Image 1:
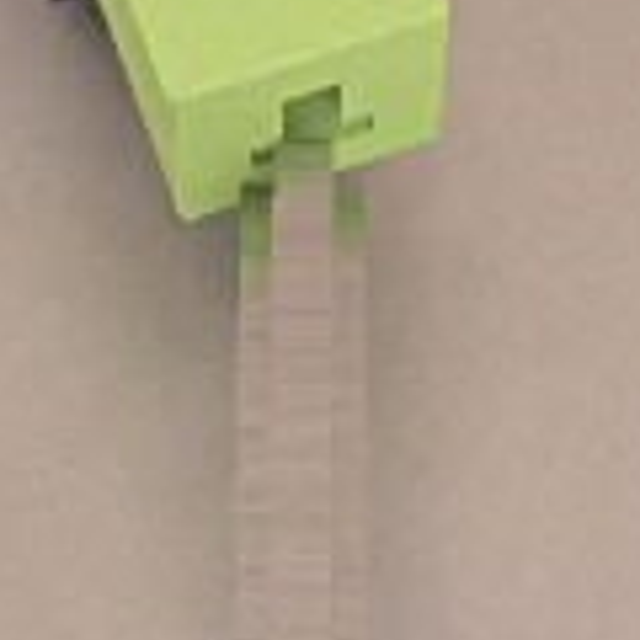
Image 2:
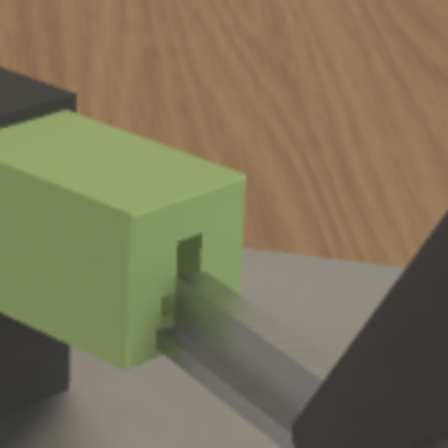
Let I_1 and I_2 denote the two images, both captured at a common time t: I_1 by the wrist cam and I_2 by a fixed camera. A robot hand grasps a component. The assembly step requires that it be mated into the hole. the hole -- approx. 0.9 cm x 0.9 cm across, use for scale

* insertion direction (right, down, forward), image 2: [-0.64, -0.21, 0.73]
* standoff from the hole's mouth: 0.15 cm
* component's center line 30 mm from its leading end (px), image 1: x=300, y=572
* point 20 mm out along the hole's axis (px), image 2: x=319, y=326
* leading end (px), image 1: x=303, y=168
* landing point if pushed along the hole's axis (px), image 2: x=180, y=304
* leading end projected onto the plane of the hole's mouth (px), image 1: x=296, y=150
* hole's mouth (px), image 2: x=188, y=272
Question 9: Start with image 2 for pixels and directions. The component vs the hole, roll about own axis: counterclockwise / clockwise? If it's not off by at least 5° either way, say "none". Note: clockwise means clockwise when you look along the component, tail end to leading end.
none
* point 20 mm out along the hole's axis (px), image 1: x=414, y=376
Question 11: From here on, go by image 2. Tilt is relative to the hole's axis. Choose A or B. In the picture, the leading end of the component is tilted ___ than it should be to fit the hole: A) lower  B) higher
B
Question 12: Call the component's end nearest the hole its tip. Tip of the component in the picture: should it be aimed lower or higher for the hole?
lower
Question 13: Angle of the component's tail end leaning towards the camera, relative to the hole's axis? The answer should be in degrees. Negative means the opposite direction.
+19.1
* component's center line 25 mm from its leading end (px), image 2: x=294, y=385
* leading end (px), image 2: x=189, y=307
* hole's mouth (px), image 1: x=312, y=121
